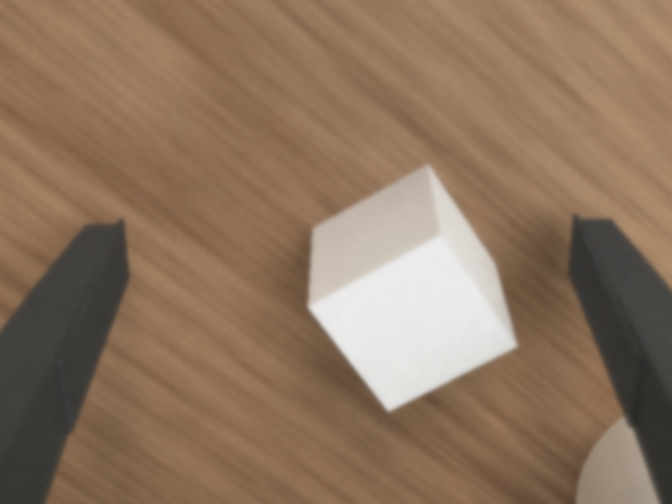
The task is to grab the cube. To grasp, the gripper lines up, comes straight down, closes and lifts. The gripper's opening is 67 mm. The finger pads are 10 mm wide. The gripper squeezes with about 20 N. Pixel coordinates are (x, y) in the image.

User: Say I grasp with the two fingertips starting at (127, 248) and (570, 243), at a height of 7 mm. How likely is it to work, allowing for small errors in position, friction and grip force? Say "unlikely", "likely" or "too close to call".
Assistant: too close to call
